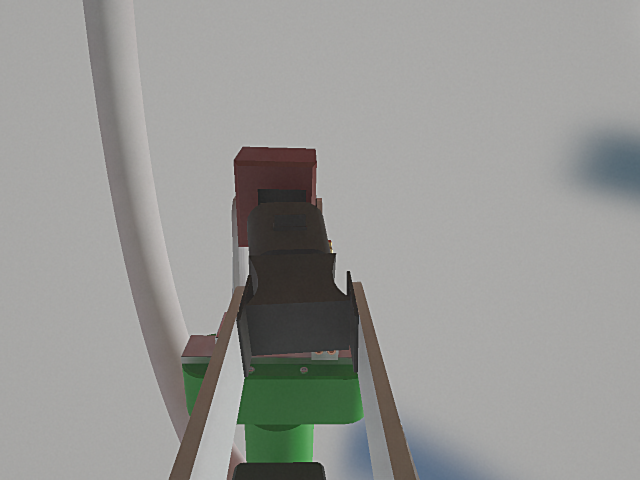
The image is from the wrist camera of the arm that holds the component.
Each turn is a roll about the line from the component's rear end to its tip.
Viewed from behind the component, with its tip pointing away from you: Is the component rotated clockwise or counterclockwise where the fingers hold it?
clockwise
